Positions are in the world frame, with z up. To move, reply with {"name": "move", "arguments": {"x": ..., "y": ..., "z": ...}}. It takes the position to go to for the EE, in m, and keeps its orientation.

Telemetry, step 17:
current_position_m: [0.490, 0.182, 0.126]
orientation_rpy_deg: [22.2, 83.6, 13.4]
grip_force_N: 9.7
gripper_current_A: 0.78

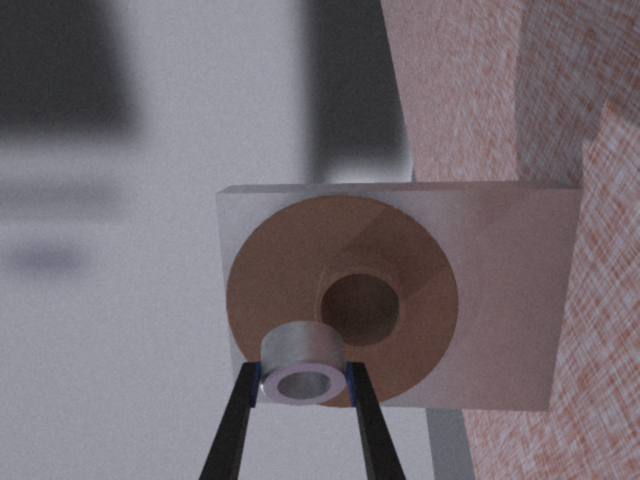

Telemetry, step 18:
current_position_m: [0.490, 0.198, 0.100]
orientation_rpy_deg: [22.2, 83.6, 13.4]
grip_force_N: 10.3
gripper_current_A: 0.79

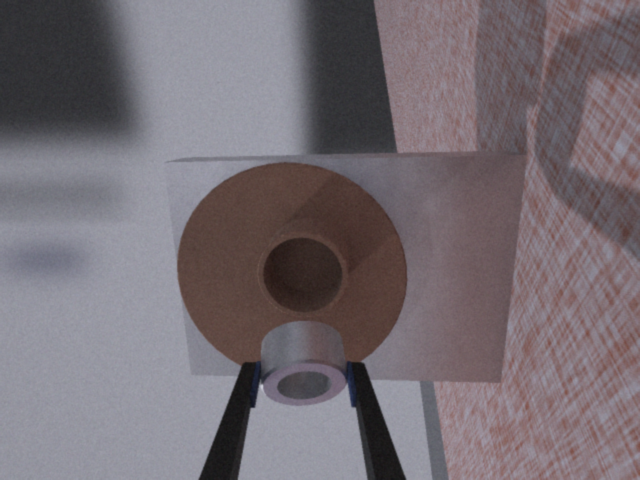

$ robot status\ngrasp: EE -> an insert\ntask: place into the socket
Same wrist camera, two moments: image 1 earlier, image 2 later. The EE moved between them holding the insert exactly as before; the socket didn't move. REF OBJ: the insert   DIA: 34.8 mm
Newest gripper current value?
0.79 A
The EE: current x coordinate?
0.490
